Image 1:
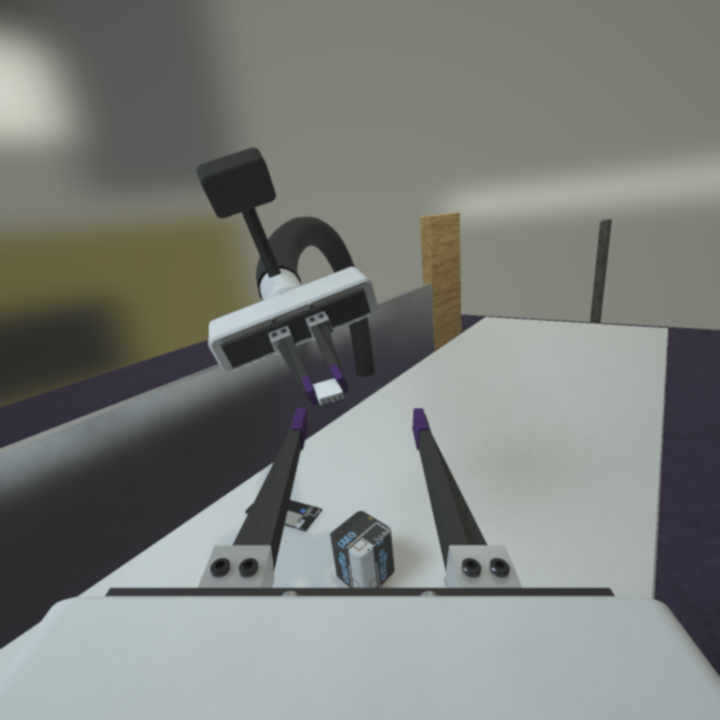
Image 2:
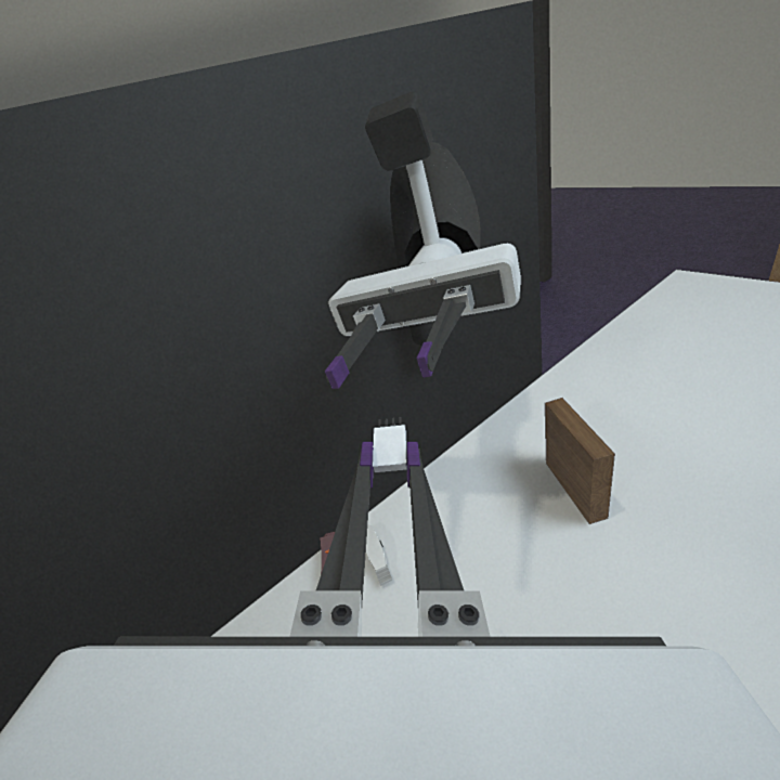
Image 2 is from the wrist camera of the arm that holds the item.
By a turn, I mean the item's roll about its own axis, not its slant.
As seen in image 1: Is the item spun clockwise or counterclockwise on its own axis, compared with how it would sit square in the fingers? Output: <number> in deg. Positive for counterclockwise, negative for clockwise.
-8
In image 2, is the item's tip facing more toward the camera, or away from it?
Away
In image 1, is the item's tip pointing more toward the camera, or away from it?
Toward
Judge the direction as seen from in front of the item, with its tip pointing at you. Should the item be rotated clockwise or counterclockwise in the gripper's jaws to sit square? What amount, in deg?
8° counterclockwise
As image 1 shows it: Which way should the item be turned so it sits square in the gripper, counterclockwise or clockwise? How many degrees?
8° counterclockwise
